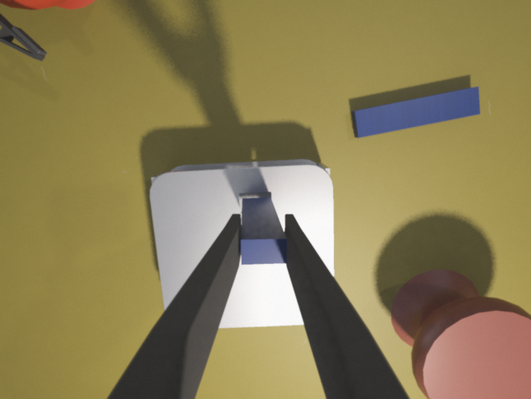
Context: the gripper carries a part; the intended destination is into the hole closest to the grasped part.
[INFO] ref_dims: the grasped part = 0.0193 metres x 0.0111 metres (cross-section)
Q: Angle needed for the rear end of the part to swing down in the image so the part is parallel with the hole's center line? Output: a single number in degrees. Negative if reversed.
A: 1
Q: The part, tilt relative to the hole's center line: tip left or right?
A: Left
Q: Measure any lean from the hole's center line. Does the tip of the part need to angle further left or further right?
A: Further right
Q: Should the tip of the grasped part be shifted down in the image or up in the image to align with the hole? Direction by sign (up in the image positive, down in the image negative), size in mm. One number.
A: 1.8
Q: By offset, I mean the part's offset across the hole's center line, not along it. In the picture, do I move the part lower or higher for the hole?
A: Move it higher in the picture.
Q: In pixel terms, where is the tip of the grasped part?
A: (256, 206)
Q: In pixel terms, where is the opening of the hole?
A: (255, 202)
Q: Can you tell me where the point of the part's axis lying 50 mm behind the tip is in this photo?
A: (260, 226)
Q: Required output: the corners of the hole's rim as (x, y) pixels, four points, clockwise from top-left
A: (238, 193), (271, 191), (272, 211), (240, 213)
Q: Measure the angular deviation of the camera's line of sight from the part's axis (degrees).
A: 13°
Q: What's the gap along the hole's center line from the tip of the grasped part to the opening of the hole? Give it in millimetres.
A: Hard to tell from nearly end-on: roughly 0 to 20 mm. A look from the side would help.
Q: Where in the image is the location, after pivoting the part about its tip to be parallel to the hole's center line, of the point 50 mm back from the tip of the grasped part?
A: (254, 228)
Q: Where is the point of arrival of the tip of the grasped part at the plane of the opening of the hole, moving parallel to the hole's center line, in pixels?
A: (256, 205)
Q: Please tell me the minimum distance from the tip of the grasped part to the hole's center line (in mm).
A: 2.0 mm
